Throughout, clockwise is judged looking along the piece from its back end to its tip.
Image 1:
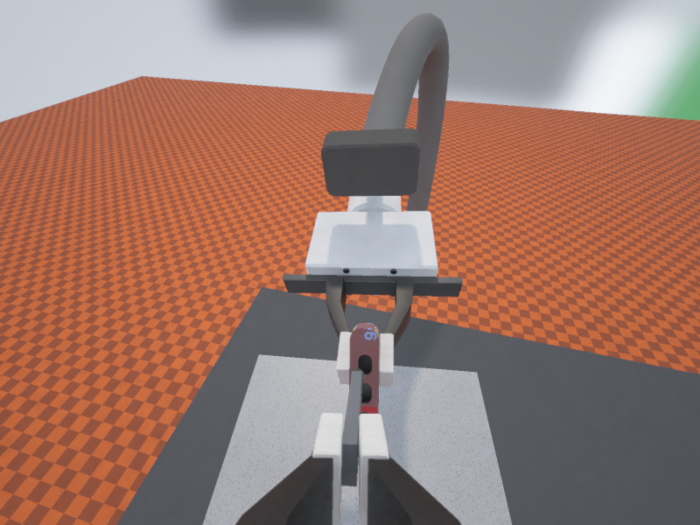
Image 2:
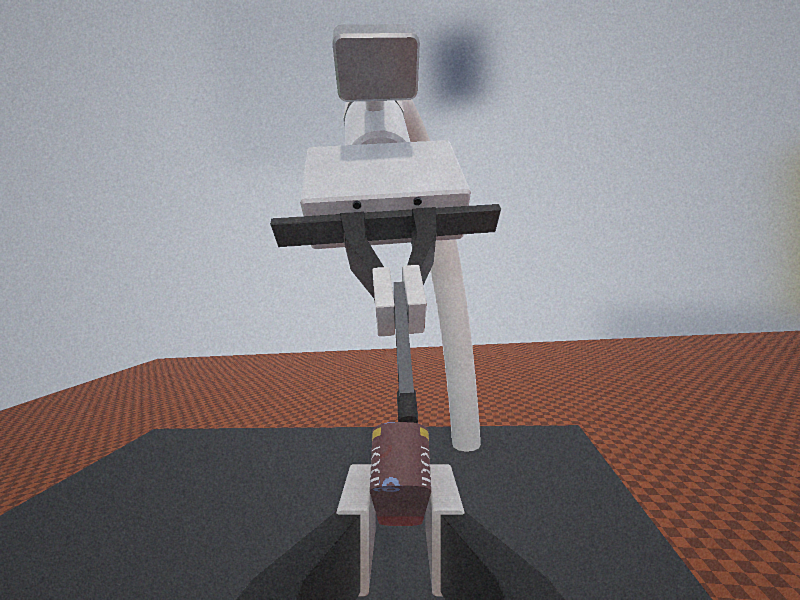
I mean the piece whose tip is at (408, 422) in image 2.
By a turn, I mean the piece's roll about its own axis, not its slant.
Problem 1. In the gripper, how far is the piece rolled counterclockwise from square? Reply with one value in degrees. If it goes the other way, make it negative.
0
